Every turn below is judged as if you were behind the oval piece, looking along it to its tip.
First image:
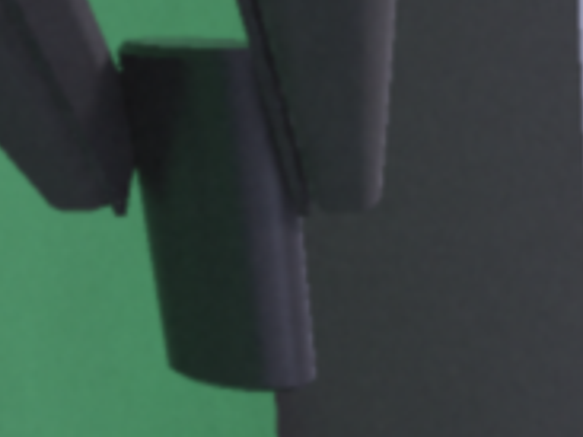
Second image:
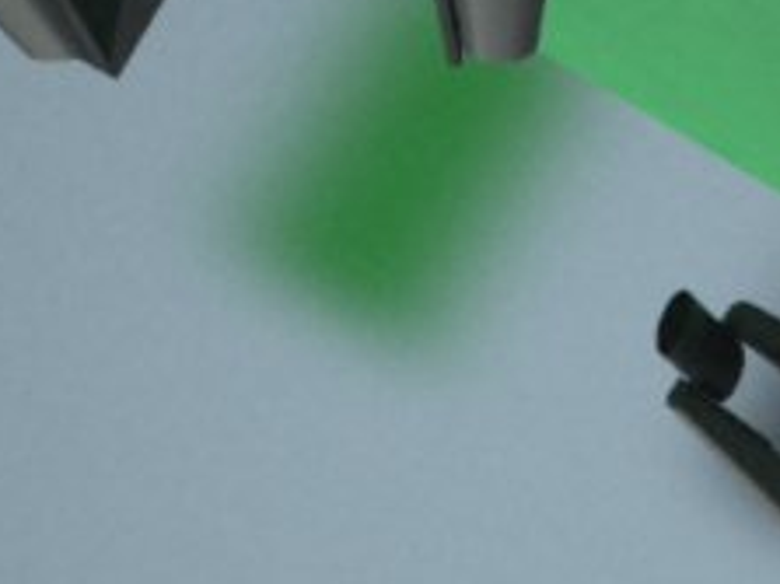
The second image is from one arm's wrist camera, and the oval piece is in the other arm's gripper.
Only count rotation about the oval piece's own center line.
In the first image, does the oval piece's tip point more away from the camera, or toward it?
Away
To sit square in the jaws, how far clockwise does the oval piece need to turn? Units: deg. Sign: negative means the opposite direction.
-22
